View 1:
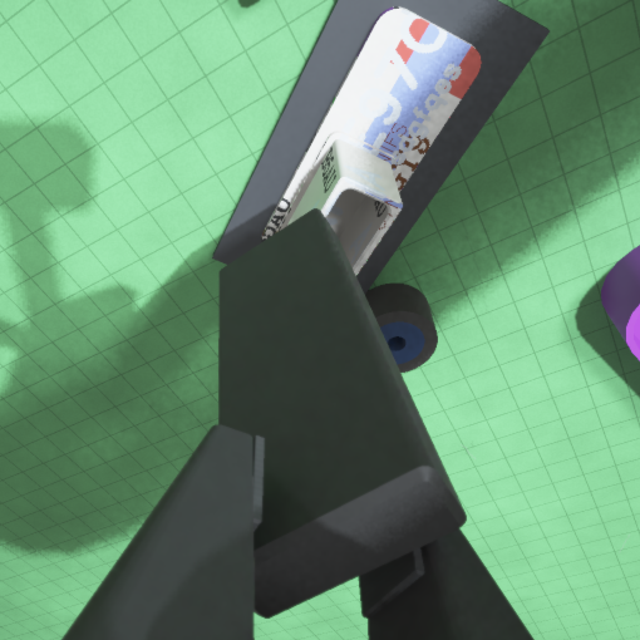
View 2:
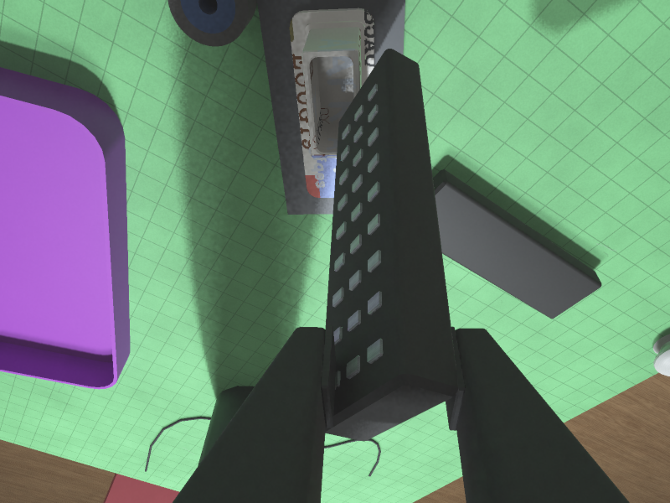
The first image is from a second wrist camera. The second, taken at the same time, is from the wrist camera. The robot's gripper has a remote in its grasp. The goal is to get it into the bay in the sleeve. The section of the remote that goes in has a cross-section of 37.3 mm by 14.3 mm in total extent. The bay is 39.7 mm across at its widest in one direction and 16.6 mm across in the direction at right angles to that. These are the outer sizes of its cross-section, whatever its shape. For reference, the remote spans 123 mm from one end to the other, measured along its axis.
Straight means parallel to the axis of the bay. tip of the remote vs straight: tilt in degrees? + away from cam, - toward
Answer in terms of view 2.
-11.1°
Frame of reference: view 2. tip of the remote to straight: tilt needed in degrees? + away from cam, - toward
+11.1°
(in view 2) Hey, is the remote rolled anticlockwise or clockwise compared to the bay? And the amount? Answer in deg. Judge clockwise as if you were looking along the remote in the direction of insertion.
31.4° clockwise
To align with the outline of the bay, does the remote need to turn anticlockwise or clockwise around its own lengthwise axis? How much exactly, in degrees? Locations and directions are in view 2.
31.4° anticlockwise
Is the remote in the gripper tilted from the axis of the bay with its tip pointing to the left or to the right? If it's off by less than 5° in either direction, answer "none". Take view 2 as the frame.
none
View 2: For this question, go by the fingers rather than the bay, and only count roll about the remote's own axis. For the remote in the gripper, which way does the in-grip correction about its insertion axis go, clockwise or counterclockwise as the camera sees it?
counterclockwise
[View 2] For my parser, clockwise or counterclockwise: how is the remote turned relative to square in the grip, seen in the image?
clockwise
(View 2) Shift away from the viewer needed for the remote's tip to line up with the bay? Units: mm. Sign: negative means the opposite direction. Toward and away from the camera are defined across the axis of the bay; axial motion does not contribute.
8.7
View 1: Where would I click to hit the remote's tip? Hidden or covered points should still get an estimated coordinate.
(277, 256)
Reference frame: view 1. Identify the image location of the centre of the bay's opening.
(336, 249)
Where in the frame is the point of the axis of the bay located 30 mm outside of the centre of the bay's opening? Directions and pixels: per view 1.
(342, 304)
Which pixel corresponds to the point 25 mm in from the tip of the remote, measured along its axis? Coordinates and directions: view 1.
(284, 288)
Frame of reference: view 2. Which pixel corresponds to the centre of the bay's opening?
(333, 108)
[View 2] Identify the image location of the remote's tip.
(376, 94)
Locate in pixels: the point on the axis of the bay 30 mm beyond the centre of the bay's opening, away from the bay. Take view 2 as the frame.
(328, 143)
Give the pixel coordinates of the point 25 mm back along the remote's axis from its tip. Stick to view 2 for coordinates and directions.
(377, 135)
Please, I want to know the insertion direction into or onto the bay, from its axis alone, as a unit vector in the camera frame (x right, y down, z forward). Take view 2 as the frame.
[0.05, -0.65, 0.76]
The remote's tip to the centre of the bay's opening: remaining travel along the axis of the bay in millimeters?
5.4 mm
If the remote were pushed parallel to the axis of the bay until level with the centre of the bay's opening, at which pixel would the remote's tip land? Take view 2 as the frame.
(376, 89)
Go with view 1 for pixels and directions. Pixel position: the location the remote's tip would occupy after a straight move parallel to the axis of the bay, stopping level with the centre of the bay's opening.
(278, 247)
